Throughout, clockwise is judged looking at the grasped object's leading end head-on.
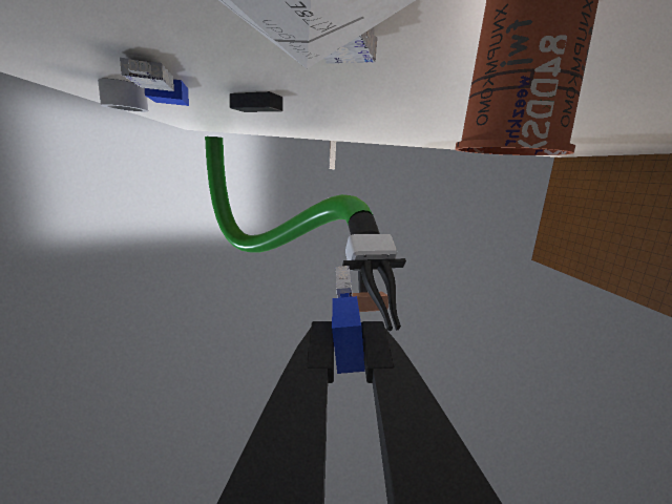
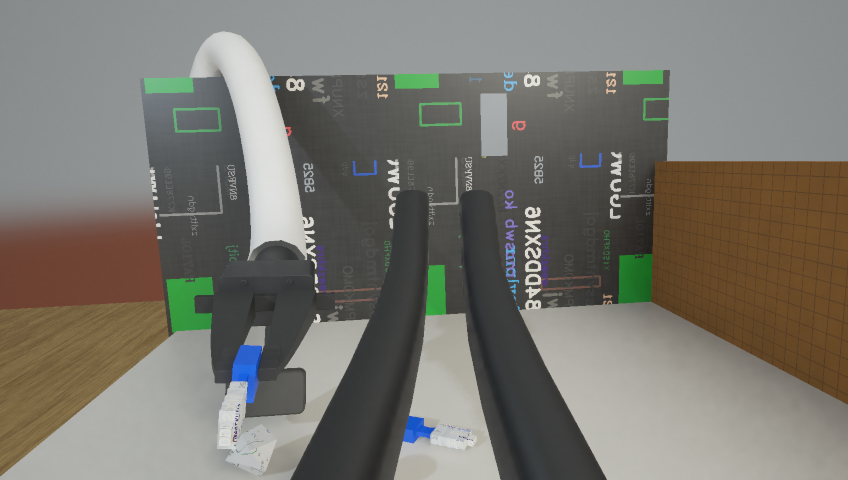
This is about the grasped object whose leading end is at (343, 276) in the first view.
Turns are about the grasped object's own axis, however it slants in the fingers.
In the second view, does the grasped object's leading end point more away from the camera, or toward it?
Toward
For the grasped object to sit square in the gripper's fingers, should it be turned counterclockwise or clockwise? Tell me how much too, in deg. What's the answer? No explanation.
Counterclockwise, 6°
